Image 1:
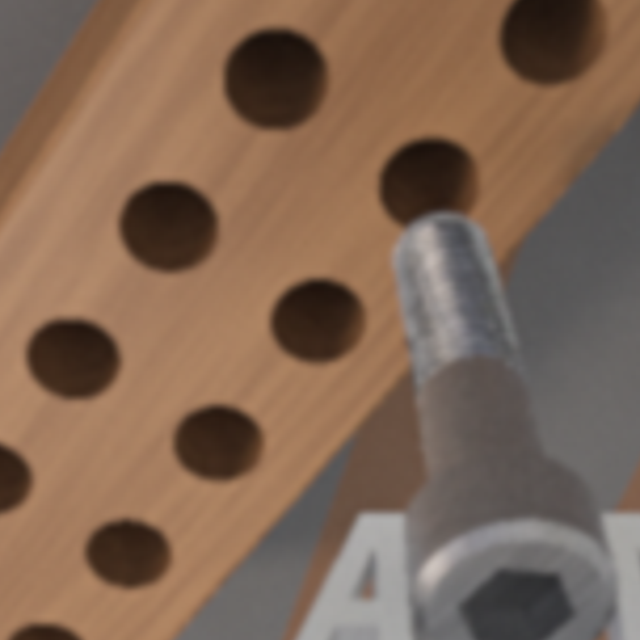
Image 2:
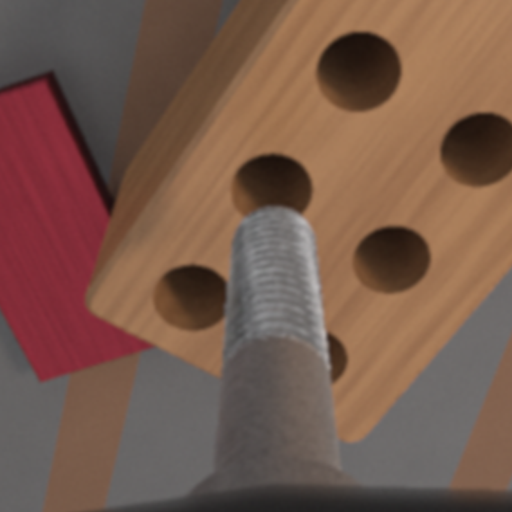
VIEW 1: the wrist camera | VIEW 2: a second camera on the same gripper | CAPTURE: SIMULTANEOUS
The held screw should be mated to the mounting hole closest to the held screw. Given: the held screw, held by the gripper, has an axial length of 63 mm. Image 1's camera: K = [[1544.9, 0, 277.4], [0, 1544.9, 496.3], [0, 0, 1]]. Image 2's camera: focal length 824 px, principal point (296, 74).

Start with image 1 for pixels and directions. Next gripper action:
Swing the held screw's tail end 3.5° towards the camera, pivoting on its tip. Shift the held screw 1.1 mm towards the camera. Then guide it straight in.
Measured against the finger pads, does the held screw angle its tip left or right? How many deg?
1.2° left
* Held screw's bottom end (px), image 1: (442, 255)
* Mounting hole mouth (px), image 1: (429, 185)
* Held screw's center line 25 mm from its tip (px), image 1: (466, 370)
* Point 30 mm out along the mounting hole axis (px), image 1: (452, 293)
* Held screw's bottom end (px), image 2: (273, 242)
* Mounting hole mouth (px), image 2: (271, 190)
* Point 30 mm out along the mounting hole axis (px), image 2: (276, 300)
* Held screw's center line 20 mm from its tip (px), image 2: (274, 323)
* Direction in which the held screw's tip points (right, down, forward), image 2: [-0.03, -0.28, 0.96]
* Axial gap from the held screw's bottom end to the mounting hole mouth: 17.9 mm
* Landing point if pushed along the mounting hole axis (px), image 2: (271, 184)
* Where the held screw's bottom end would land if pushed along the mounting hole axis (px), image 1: (429, 194)
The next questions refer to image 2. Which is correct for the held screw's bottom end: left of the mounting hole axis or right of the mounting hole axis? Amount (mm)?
0.0 mm
